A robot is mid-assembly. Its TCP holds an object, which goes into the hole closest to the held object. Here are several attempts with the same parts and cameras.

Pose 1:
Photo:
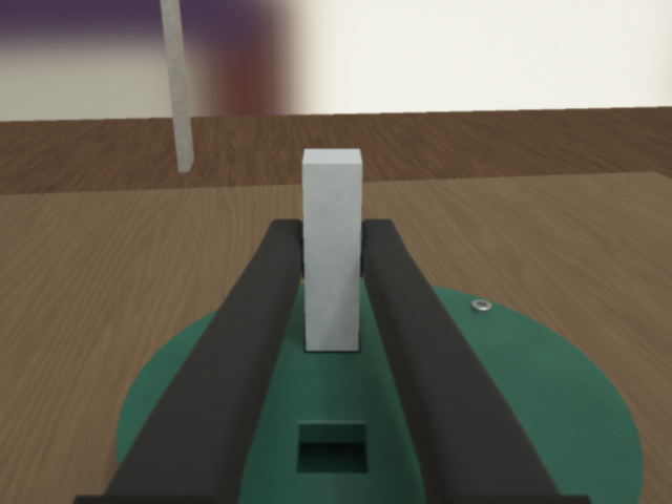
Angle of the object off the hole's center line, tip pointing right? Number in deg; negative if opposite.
0.0
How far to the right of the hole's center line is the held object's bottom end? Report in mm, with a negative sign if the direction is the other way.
0
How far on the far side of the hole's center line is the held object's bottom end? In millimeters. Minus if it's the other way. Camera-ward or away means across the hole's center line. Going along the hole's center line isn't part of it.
0
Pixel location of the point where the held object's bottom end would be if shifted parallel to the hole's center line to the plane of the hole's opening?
[332, 337]

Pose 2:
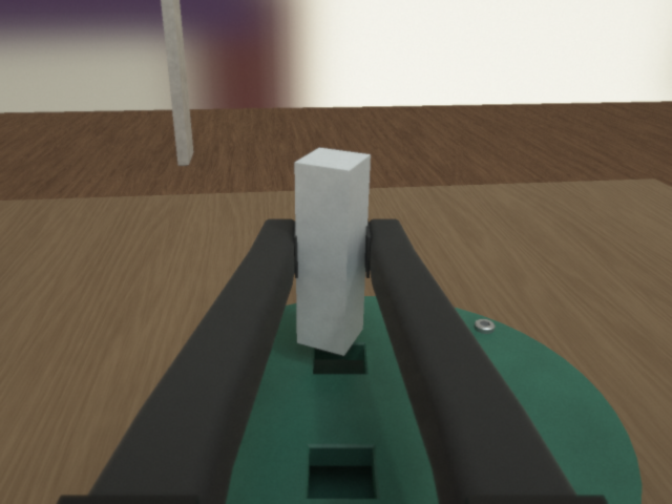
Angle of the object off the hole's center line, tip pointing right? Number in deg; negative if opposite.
-0.5
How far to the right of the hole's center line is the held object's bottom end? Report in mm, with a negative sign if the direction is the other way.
-3
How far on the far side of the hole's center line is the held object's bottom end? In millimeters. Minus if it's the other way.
0
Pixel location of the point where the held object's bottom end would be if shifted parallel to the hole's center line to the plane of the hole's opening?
[330, 357]

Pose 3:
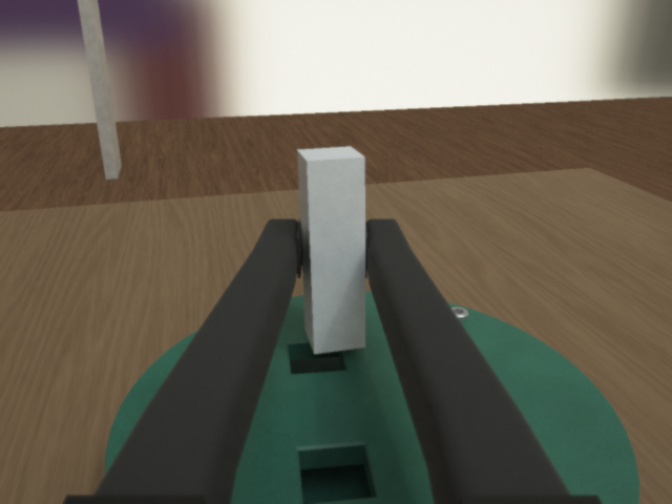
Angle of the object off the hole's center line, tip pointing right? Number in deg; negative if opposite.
1.2
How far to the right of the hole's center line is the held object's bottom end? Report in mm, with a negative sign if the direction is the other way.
5
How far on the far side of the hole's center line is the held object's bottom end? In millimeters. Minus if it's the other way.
3
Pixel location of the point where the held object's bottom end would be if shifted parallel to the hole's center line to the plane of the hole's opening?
[334, 348]

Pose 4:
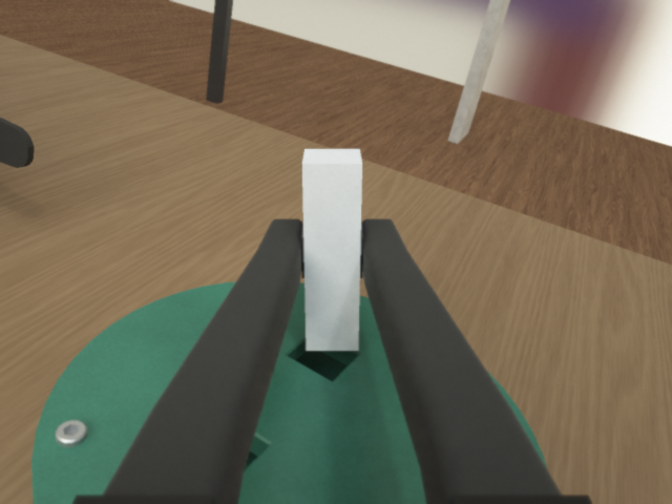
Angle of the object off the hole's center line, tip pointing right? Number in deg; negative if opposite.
11.7
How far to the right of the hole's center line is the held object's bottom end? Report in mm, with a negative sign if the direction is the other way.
1
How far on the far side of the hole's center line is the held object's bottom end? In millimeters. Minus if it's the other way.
4
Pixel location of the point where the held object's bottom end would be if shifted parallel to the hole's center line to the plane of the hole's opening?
[329, 347]

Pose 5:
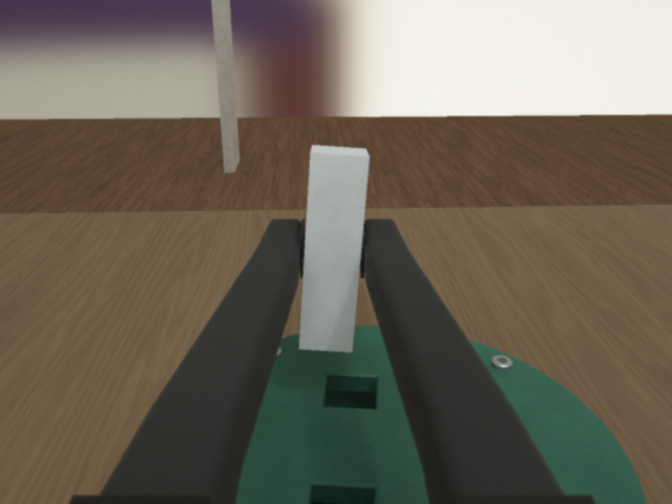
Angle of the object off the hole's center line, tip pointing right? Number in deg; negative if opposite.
-3.9
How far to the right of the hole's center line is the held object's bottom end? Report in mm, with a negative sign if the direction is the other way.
-8
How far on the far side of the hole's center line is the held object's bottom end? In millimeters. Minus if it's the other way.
0
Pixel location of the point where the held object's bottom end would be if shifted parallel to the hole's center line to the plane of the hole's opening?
[326, 390]

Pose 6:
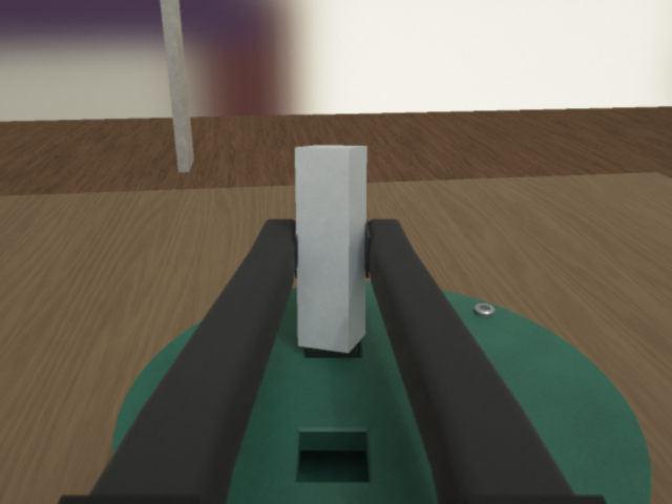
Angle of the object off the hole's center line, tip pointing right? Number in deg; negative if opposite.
0.2
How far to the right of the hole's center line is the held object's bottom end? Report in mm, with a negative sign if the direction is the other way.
0
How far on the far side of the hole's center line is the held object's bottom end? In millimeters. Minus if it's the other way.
-2
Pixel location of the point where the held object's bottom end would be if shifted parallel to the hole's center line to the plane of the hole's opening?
[332, 346]

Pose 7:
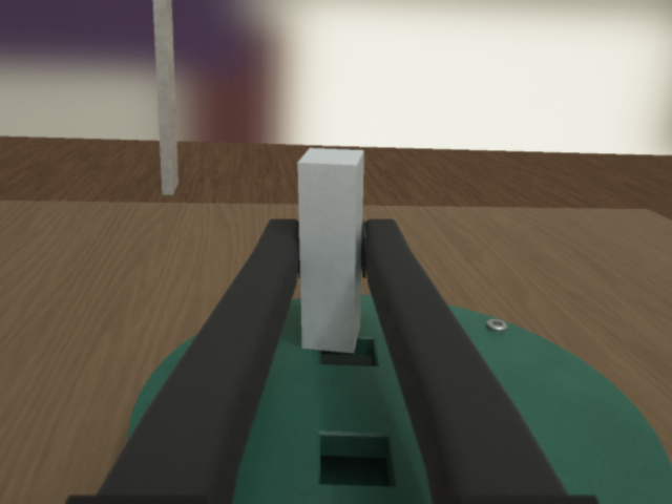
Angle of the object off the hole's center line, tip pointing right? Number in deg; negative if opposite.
2.9
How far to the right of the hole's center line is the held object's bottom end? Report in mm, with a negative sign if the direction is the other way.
-5
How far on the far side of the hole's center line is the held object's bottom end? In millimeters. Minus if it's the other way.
5
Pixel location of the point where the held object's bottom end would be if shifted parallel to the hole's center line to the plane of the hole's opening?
[331, 339]

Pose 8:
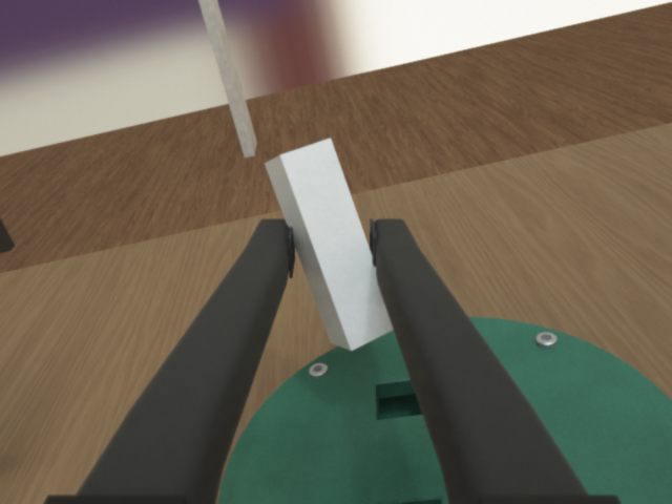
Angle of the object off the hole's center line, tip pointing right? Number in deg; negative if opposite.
7.1
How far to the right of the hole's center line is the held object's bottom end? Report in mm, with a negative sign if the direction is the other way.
-7
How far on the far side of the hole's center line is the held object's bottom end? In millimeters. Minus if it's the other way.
-3
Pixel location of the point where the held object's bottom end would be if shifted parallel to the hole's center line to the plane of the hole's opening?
[379, 408]
